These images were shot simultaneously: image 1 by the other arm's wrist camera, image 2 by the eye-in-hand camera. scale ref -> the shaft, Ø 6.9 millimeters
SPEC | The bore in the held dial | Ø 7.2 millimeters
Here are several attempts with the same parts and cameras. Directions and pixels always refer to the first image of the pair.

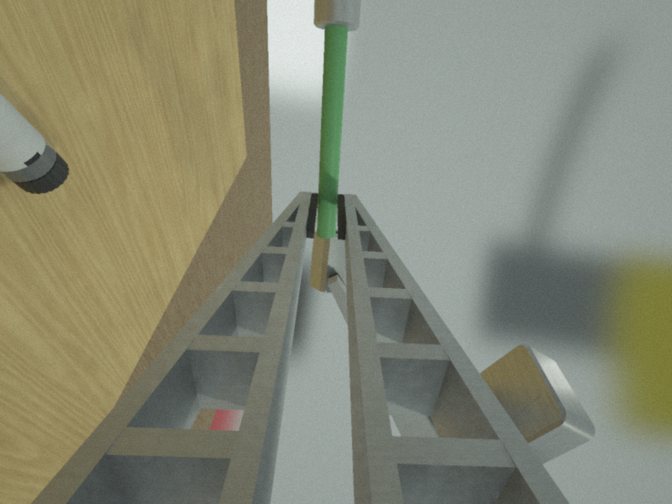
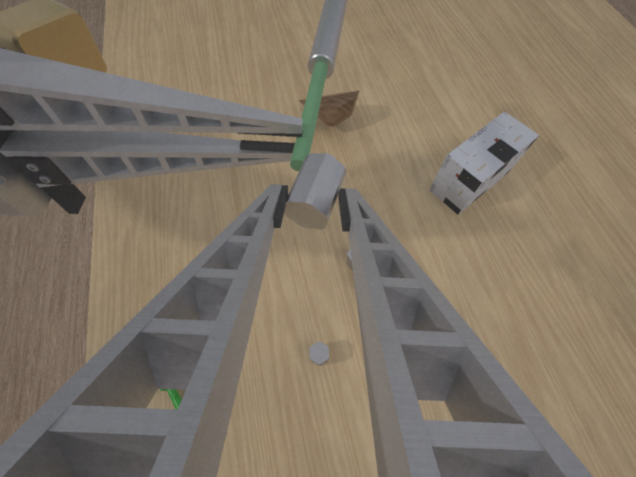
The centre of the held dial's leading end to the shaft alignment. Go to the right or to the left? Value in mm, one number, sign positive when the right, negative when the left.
-3.8
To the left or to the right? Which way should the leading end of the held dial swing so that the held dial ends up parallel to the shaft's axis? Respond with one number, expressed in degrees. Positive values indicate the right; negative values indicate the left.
-2
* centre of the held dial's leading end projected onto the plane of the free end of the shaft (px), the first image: (336, 225)
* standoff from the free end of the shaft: 2.9 mm

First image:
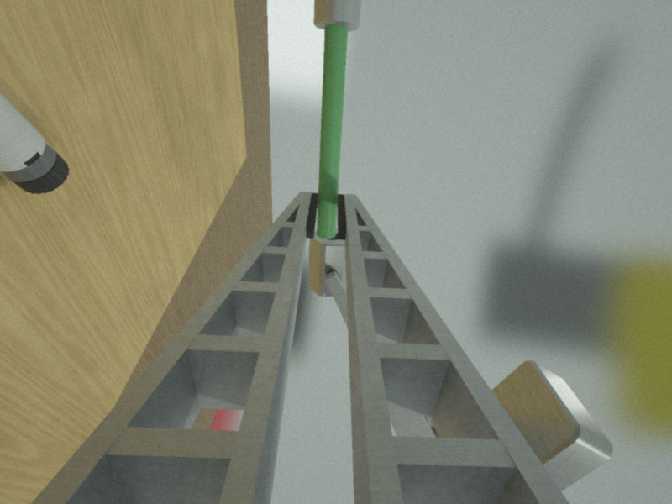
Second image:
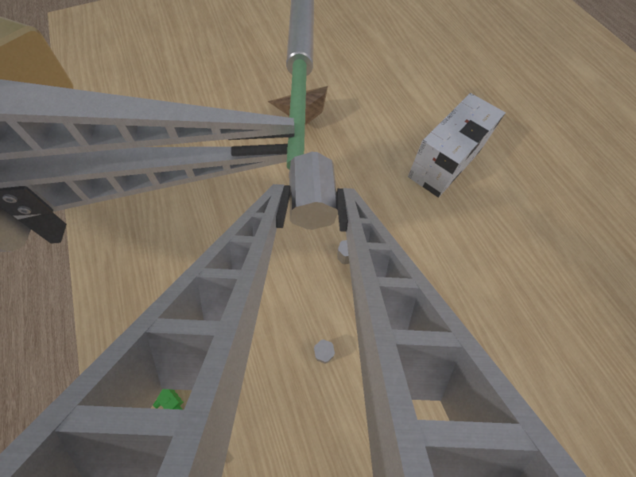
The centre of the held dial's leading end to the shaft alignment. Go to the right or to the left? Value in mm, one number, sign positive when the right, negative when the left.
-2.4
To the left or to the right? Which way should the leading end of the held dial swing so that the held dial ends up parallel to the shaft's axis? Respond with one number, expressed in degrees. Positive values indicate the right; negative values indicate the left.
0
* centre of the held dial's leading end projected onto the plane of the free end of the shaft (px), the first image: (332, 229)
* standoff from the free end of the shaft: 2.8 mm

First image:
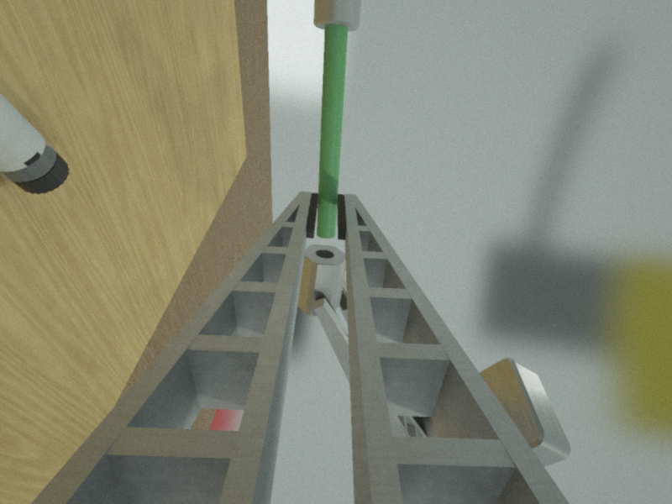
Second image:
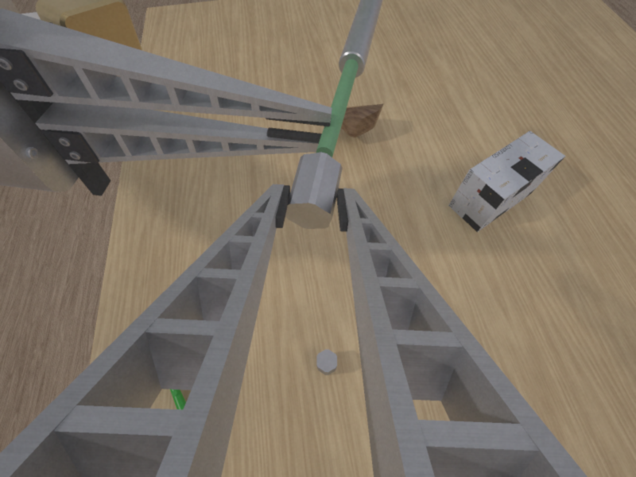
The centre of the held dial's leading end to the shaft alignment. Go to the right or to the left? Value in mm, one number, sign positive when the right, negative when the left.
0.1
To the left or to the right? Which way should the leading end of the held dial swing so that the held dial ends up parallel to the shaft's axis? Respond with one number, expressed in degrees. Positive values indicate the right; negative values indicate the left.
-5
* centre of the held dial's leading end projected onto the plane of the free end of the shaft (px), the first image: (325, 235)
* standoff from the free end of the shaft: 7.6 mm

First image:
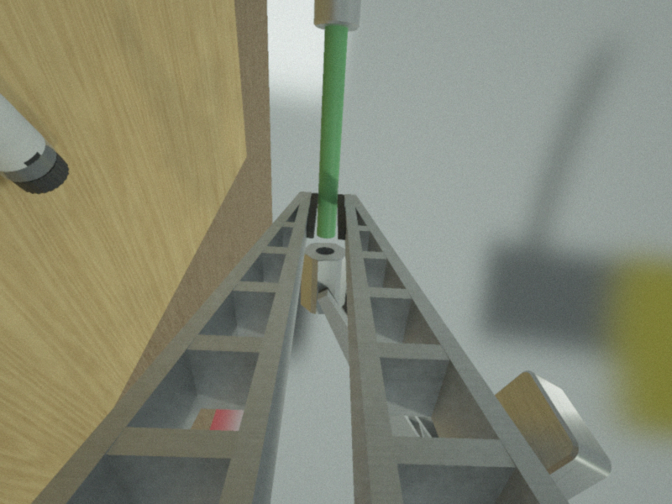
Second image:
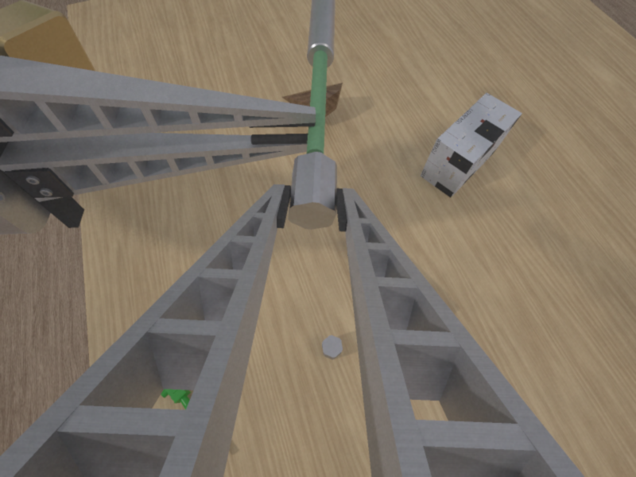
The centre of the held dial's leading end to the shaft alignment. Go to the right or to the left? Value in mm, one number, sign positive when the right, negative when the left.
0.0
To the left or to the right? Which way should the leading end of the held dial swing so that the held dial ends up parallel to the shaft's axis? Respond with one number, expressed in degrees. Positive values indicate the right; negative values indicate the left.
0
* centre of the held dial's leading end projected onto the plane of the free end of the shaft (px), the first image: (325, 235)
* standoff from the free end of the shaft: 6.4 mm

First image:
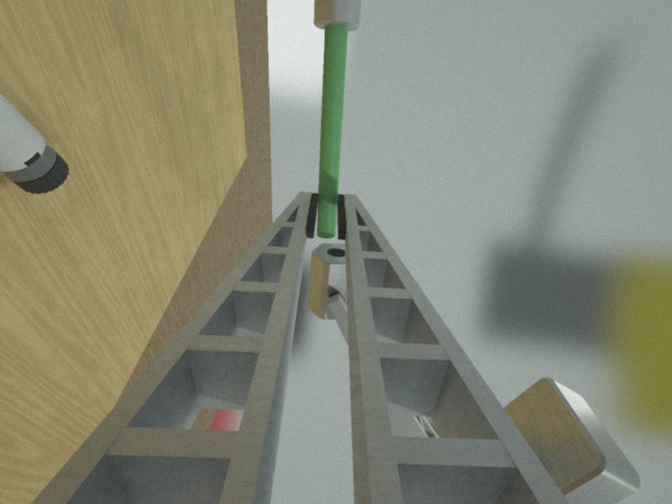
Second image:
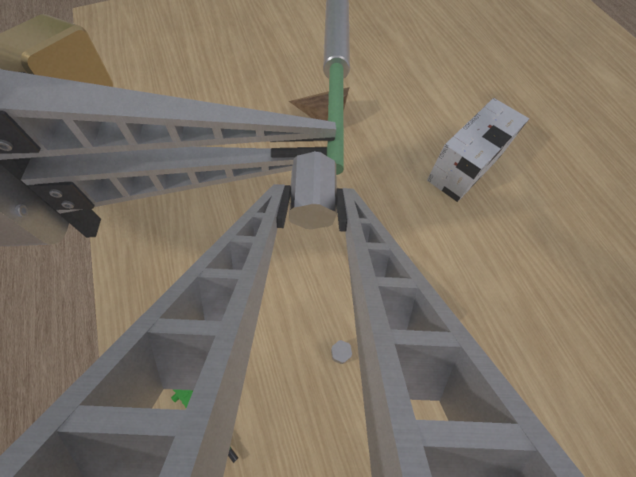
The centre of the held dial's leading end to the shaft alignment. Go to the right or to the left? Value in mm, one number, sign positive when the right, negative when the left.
-4.3
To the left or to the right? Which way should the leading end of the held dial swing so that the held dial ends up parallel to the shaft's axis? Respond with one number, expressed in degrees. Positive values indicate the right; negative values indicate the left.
-2
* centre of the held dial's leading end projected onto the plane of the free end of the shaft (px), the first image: (337, 244)
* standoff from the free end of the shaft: 3.0 mm
